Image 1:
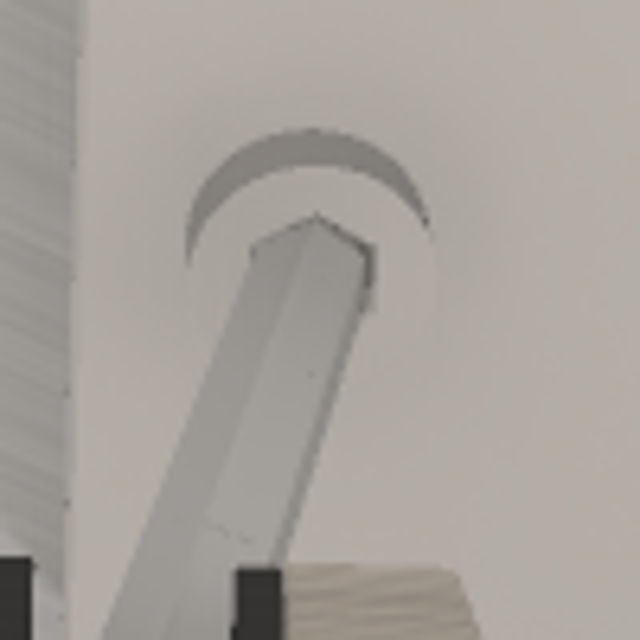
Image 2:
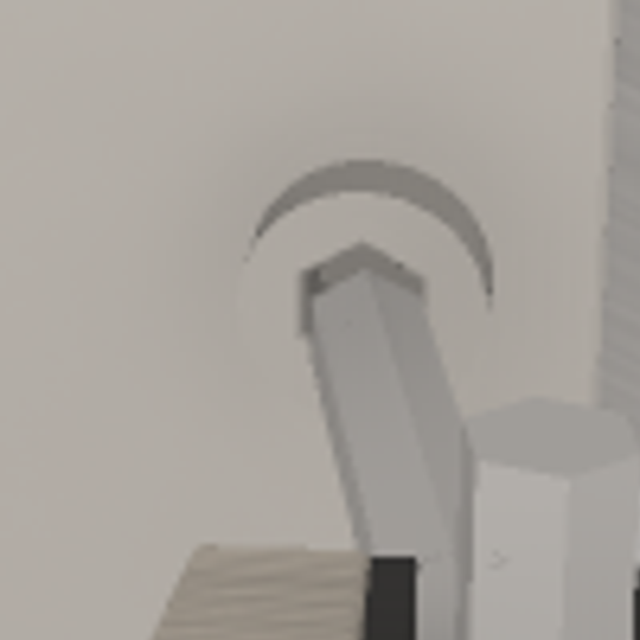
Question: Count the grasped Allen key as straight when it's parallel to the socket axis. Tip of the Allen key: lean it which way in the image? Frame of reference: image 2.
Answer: Right
